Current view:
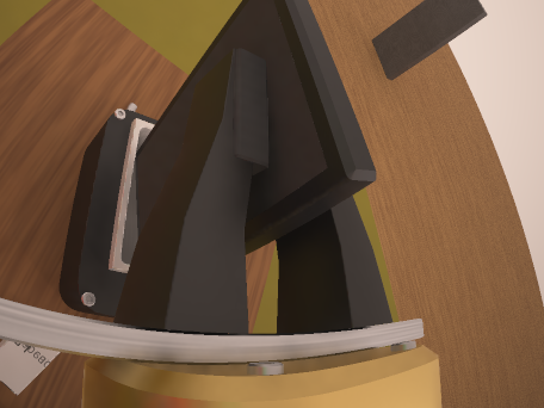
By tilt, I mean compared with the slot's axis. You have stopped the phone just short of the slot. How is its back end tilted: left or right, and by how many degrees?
Left, 4.7°
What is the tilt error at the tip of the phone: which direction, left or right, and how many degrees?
Right, 4.7°
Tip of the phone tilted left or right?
Right
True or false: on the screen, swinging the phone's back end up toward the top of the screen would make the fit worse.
True
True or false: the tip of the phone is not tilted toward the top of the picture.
True
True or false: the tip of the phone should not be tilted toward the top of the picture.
False
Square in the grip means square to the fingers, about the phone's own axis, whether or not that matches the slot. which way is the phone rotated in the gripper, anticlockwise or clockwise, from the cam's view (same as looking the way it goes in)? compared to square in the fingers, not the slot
anticlockwise
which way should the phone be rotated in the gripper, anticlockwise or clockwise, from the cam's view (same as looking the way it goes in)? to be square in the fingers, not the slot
clockwise
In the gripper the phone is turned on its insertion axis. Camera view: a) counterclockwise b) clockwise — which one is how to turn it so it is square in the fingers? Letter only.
b
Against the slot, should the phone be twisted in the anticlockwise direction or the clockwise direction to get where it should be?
clockwise
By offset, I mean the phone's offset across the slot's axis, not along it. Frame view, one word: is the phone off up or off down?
down
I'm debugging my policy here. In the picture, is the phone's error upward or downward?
Downward
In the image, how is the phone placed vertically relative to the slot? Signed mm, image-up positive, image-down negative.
-15.7 mm
